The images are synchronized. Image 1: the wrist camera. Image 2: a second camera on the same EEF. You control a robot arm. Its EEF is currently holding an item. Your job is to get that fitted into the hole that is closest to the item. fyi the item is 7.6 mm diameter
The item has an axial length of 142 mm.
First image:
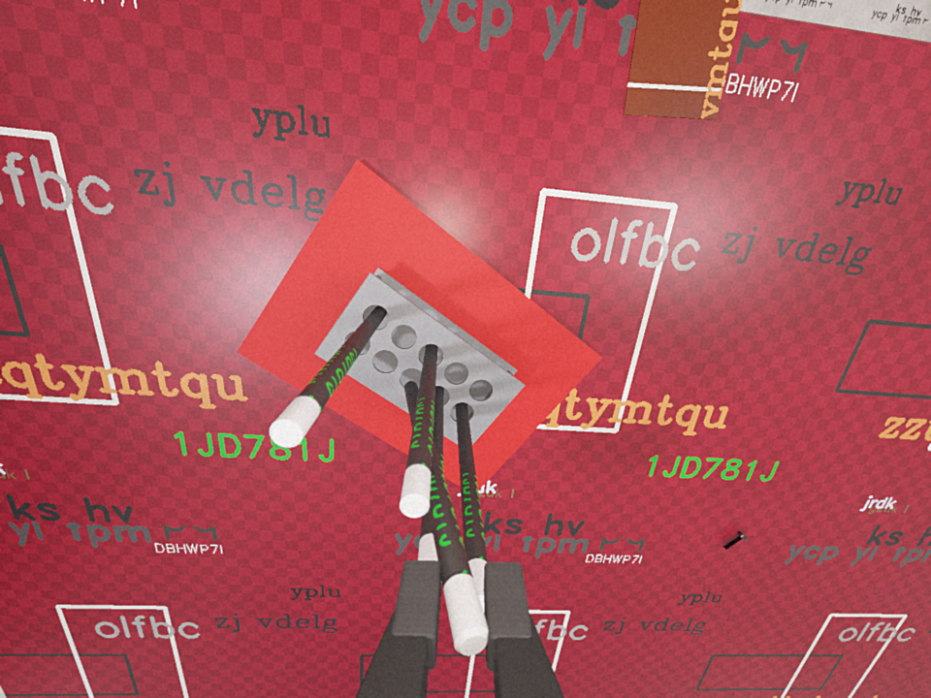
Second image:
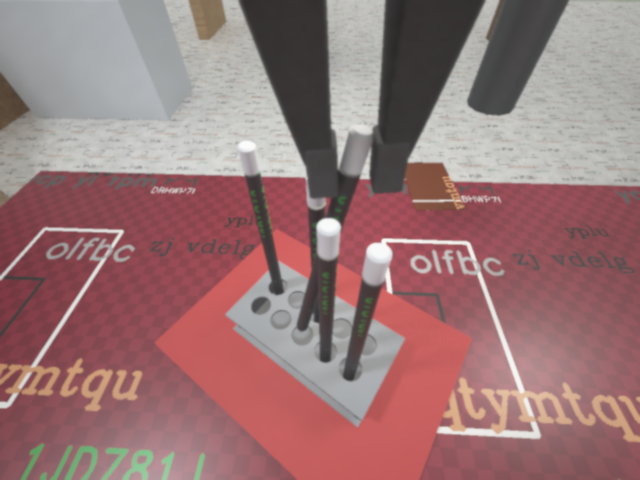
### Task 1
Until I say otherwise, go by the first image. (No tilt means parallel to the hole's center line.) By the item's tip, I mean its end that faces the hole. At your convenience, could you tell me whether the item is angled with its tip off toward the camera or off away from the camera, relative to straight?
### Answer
Away

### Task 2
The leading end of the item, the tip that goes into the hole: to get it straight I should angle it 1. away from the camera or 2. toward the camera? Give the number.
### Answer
2

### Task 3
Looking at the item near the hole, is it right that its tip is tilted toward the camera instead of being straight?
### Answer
No

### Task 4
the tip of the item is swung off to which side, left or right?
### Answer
left

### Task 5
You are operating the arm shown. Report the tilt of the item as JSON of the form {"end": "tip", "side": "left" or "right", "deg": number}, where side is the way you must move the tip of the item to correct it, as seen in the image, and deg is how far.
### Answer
{"end": "tip", "side": "right", "deg": 10}

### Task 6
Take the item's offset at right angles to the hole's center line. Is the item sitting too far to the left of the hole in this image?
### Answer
Yes

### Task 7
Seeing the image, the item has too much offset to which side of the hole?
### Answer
The left
